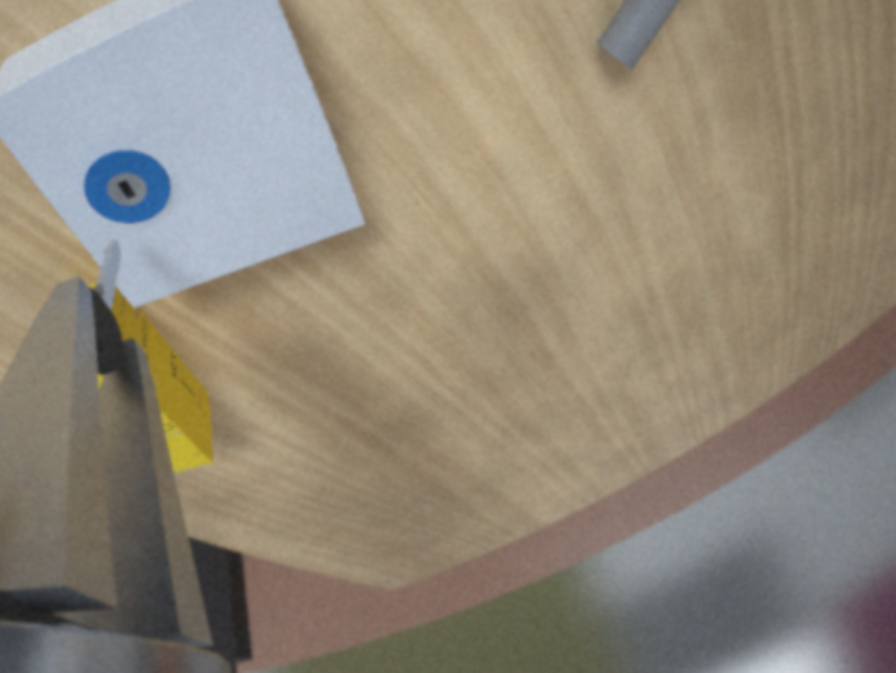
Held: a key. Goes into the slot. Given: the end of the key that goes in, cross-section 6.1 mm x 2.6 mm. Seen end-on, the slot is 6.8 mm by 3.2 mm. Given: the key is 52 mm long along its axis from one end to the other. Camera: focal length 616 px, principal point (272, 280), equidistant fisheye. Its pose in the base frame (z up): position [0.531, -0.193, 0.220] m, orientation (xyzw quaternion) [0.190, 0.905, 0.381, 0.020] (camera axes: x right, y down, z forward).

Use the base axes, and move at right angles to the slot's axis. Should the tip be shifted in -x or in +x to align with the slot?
-x

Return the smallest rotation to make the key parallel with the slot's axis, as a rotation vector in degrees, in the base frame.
[-9, 4, 0]

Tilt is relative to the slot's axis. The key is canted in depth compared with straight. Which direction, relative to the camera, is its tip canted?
Away from the camera

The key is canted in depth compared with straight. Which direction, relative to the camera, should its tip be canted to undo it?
Toward the camera

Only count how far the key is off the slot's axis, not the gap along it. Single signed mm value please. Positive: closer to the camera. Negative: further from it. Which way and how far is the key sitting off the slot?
-13

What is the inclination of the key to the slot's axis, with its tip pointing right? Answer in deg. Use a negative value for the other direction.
3

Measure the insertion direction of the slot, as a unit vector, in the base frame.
[0.00, 0.00, -1.00]

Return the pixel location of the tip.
(113, 243)

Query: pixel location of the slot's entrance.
(126, 189)

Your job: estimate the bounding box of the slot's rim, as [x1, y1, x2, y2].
[116, 179, 136, 199]

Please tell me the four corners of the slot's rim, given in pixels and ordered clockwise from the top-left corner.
(116, 183), (126, 179), (136, 195), (127, 199)

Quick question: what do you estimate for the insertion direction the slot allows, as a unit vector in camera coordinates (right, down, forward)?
[-0.11, -0.70, 0.71]

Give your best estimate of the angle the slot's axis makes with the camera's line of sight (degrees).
36°

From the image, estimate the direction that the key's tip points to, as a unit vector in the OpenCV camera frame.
[-0.10, -0.56, 0.82]

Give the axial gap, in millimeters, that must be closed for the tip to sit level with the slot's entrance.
11 mm

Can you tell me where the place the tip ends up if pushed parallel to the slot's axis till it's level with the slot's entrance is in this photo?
(116, 220)
